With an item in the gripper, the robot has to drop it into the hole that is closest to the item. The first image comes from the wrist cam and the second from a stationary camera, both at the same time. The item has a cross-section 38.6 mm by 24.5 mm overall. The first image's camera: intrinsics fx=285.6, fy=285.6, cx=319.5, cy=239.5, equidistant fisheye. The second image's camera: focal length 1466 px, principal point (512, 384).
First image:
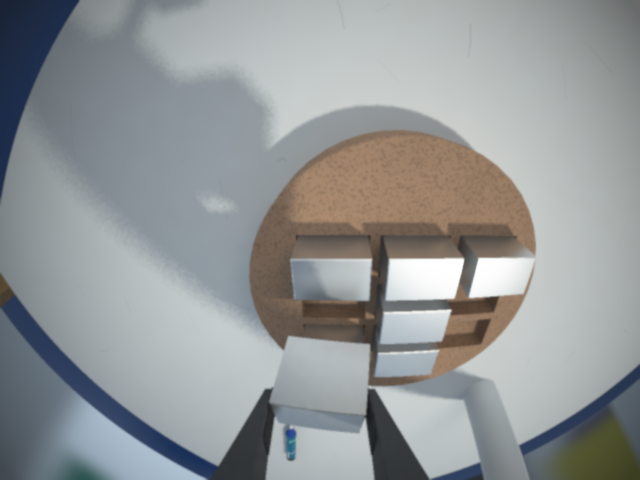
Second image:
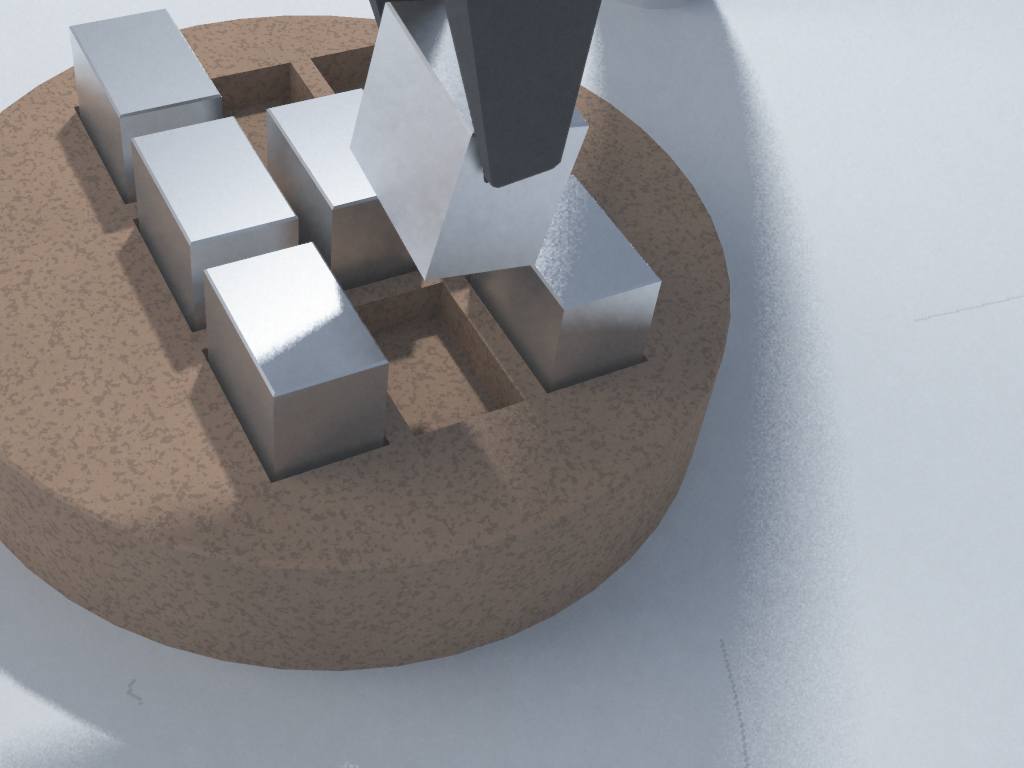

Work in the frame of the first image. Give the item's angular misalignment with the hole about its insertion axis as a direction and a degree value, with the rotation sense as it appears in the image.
clockwise 2 deg
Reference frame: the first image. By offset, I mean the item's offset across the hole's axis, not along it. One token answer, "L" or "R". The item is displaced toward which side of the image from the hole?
L
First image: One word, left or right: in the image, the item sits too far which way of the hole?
left
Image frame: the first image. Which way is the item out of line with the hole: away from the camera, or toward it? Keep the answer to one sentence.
It is out of line toward the camera.
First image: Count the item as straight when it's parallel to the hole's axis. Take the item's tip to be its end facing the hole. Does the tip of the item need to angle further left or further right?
Further left
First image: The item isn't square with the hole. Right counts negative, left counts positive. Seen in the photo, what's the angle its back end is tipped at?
4°
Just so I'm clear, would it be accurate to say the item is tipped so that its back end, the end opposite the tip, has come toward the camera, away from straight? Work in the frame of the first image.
No
